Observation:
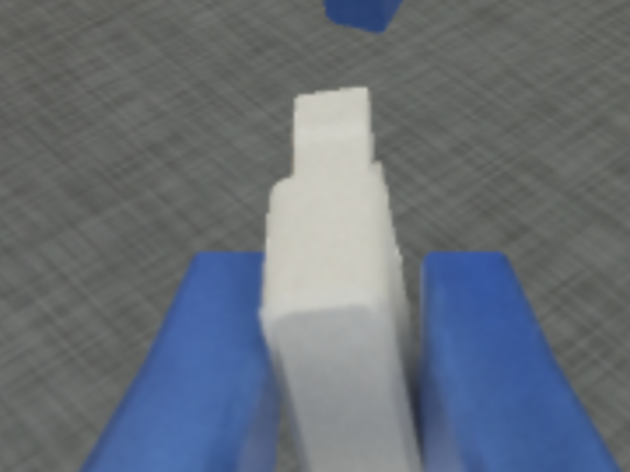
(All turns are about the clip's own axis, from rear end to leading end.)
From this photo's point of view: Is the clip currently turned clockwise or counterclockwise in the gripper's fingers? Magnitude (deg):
10 degrees counterclockwise
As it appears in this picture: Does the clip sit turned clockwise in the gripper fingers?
no
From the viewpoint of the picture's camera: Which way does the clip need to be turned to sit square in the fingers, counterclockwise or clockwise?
clockwise
